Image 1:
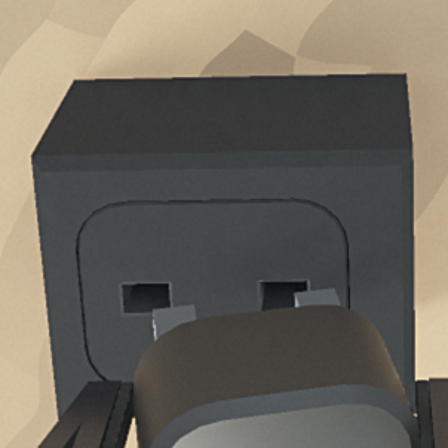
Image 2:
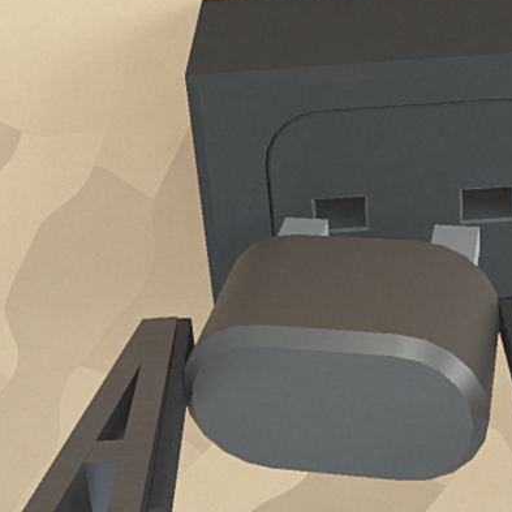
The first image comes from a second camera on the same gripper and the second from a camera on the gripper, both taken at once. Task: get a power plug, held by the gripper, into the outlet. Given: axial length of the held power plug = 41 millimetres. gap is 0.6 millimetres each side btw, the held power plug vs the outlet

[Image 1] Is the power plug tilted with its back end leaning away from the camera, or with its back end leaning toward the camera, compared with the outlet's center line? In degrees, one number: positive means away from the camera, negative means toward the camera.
-2
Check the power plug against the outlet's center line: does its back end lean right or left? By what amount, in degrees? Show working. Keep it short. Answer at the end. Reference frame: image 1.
Leading end at (244, 308)
30 mm back along its center line: (273, 421)
If it were straight, that would be at (226, 425)
The difference has a component of 45.8 px right
At about 7.43 px/mm, that's 45.8 / 7.43 = 6.2 mm
Its back end leans asin(6.2 / 30) = 12° that way, so its leading end points left
=> Right, 12°
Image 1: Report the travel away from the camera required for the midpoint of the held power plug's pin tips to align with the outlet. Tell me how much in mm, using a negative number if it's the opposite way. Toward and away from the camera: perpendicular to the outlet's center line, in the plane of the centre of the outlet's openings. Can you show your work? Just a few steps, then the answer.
Image 1: leading end at (244, 308), outlet at (215, 298)
Image 2: leading end at (381, 232), outlet at (414, 209)
Let g be the gap along the axis, d the offset away from image 1's camera, and s the offset to the right in image 1
s ≈ 4.9 mm
In image 1 it looks 0.7 mm out along the axis: 0.51 g + 0.86 d - 0.02 s = 0.7
In image 2 it looks 2.4 mm out along the axis: 0.5 g - 0.82 d - 0.28 s = 2.4
Solving: g = 4.6 mm, d = -1.8 mm
=> 1.8
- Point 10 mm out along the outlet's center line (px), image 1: (208, 332)
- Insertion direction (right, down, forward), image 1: [0.00, -0.30, 0.95]
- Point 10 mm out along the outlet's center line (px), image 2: (420, 244)
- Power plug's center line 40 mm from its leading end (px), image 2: (330, 408)
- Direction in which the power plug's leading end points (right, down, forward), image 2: [0.20, -0.42, 0.88]
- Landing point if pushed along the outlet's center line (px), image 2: (379, 216)
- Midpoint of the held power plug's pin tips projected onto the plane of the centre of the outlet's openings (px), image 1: (247, 293)
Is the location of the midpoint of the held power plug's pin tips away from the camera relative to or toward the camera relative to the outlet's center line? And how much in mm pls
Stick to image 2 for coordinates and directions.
Away, 0.3 mm
